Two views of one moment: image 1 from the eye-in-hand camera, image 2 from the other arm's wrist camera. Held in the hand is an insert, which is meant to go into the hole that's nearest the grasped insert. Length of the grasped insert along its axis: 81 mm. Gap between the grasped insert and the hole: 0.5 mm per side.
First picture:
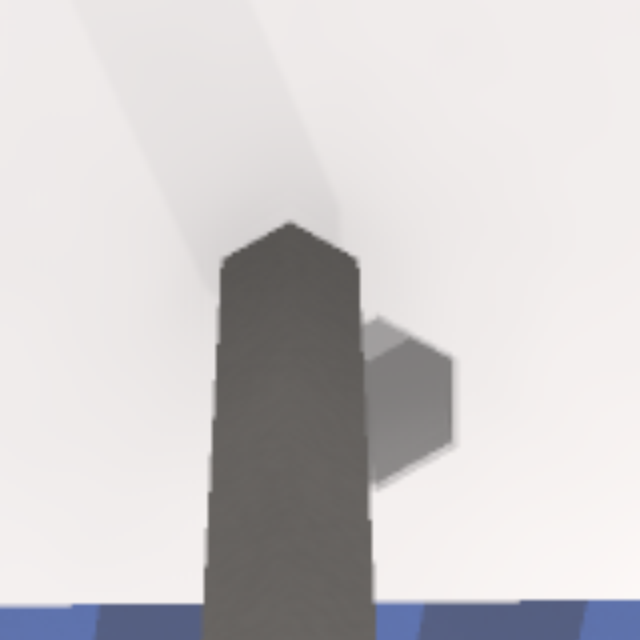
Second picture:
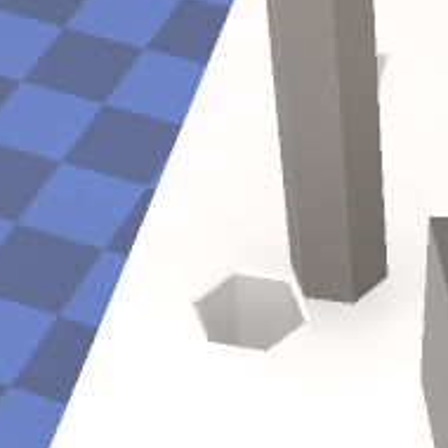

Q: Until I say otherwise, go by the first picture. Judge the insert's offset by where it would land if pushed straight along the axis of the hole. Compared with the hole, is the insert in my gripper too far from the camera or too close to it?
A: It's too close to the camera.
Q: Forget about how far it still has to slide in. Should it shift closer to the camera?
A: No
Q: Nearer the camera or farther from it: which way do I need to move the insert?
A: Farther from it.
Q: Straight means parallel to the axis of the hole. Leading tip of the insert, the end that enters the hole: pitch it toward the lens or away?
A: Away
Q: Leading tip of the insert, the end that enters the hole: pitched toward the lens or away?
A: Toward the lens
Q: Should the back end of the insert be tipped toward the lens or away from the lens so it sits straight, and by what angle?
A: Toward the lens, 3°
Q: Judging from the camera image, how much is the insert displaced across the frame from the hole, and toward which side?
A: 5 mm toward the left
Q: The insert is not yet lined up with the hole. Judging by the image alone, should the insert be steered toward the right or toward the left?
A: Toward the right
